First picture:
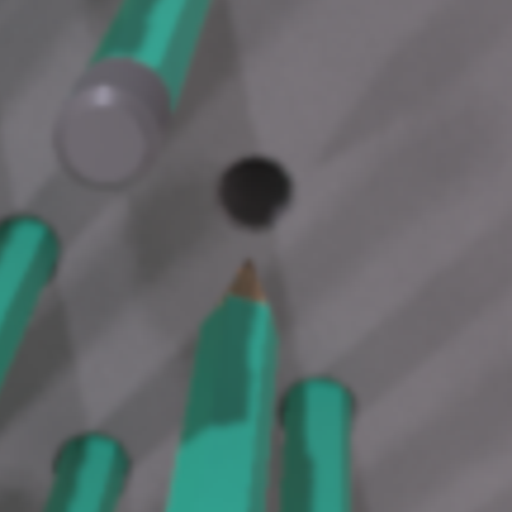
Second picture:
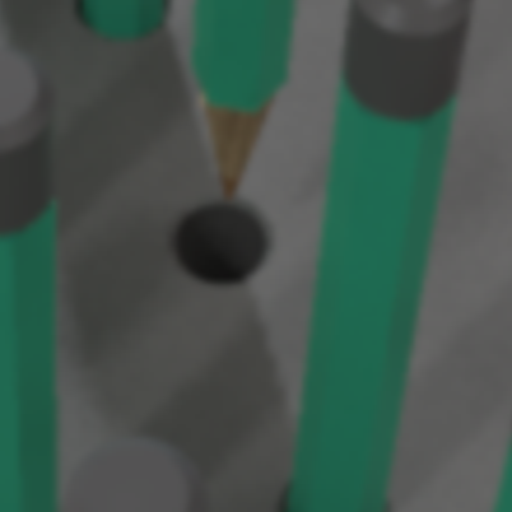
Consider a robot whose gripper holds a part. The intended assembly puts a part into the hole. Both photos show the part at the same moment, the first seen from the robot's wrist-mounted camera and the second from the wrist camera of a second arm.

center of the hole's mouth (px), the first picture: [255, 193]
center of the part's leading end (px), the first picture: [248, 262]
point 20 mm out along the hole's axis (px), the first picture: [245, 257]
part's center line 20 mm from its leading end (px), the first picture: [238, 344]
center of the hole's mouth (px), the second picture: [221, 239]
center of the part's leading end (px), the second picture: [229, 195]
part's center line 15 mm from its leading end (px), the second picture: [237, 89]
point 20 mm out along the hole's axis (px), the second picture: [231, 99]
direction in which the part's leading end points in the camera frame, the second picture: [-0.03, 0.67, 0.74]
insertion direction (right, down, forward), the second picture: [-0.03, 0.69, 0.73]
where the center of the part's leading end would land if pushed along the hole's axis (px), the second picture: [223, 275]
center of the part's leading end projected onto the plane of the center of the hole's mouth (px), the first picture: [254, 224]

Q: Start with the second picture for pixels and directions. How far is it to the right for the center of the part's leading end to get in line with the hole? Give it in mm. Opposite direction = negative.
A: 0

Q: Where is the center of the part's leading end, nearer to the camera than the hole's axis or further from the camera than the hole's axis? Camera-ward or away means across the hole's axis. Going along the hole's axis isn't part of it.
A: nearer
